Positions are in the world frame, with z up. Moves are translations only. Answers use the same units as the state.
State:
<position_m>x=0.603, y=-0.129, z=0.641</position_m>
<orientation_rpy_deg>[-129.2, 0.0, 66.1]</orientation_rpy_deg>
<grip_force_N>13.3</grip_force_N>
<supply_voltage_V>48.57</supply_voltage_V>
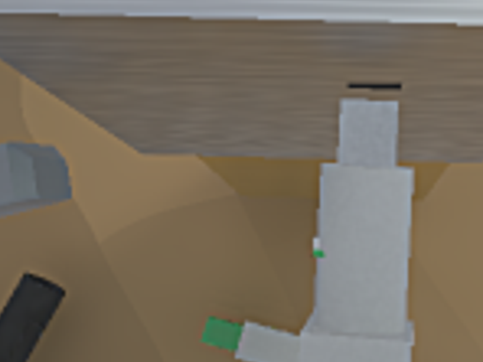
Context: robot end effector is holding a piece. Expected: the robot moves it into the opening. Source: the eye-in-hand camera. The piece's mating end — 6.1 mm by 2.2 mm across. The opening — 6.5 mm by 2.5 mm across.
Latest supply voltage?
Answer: 48.57 V
